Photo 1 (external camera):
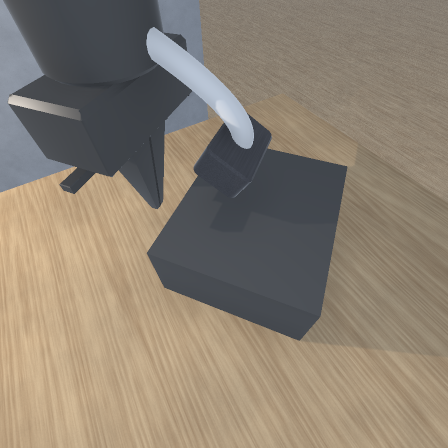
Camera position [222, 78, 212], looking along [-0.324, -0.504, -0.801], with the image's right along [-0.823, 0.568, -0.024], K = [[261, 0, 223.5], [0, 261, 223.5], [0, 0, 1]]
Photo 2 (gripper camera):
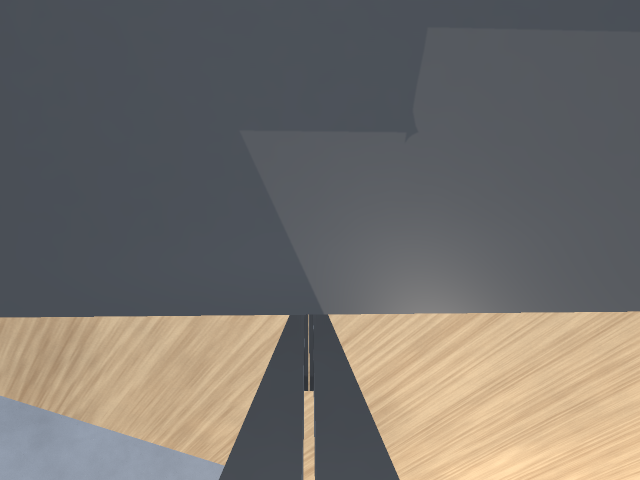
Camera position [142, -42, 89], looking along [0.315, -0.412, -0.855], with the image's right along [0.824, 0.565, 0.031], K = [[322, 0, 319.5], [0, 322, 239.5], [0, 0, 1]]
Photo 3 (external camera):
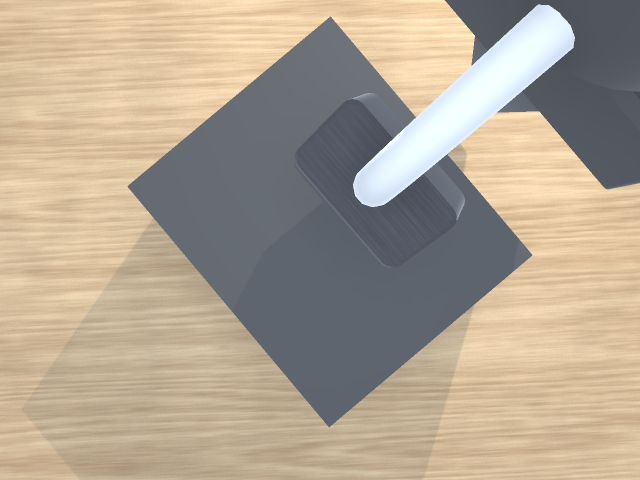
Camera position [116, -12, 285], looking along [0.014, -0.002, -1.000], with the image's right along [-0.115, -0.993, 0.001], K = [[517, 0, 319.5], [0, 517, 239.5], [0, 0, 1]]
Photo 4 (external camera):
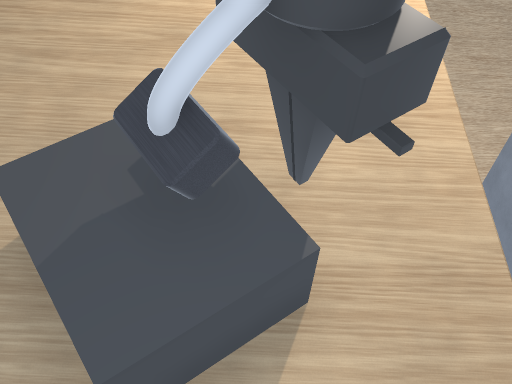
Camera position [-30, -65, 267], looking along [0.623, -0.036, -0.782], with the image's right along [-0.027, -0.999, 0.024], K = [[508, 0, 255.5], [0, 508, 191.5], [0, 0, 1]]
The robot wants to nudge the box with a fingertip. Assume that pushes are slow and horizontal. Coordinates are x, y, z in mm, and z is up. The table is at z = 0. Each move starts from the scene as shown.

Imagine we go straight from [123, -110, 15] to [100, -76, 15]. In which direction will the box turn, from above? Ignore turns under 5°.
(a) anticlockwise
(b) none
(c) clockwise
c

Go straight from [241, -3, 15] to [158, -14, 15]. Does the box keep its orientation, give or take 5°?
Yes.

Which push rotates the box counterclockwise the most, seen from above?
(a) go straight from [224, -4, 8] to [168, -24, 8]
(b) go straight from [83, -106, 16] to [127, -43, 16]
(b)
